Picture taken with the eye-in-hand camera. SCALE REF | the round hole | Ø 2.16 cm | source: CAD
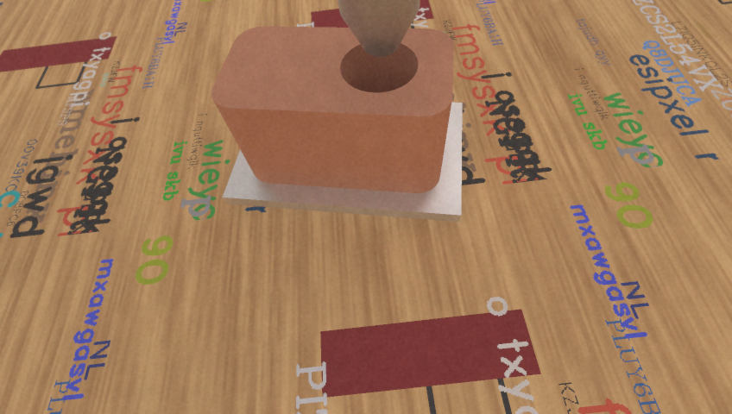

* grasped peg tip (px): (381, 43)
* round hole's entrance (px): (378, 64)
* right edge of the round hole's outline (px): (418, 62)
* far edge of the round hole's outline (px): (377, 40)
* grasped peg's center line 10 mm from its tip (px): (379, 11)
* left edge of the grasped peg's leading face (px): (363, 44)
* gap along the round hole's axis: 4.4 mm
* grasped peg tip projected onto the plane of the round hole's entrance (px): (381, 57)
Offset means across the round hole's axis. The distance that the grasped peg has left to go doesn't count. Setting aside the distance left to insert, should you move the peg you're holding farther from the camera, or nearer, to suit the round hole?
Nearer
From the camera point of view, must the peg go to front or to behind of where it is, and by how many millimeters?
To front, 3.2 mm
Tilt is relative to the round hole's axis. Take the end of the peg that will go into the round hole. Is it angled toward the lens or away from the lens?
Away from the lens
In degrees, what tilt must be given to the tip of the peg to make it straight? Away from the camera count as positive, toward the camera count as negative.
-5°
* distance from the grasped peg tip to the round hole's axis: 3.3 mm
